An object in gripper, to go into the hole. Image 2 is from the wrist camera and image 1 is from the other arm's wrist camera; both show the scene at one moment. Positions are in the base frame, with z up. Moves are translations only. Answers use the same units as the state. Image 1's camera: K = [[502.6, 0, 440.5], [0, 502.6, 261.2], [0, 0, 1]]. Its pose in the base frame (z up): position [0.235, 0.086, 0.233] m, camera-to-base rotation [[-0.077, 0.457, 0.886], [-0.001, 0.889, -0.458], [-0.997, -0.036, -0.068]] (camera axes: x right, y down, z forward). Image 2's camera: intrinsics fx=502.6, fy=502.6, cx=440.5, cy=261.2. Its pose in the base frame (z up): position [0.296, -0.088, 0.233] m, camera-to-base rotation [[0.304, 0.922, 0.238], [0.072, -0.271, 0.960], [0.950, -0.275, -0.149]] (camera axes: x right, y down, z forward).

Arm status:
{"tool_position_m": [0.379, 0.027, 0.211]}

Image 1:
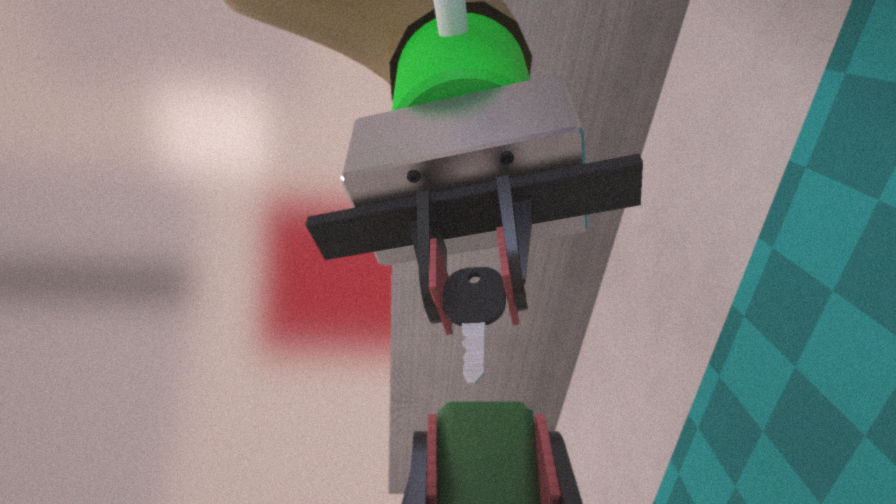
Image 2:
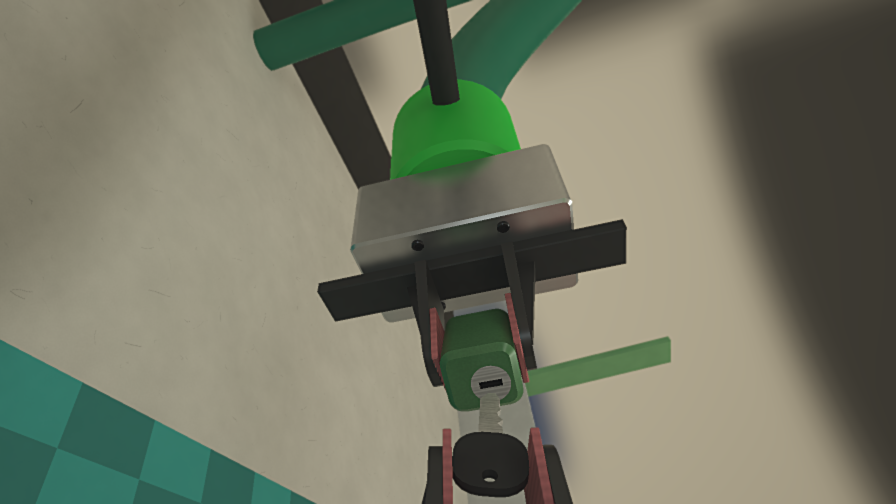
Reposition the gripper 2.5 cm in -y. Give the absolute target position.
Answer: [0.379, 0.002, 0.211]
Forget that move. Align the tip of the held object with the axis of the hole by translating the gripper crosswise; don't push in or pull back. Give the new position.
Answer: [0.379, 0.027, 0.211]
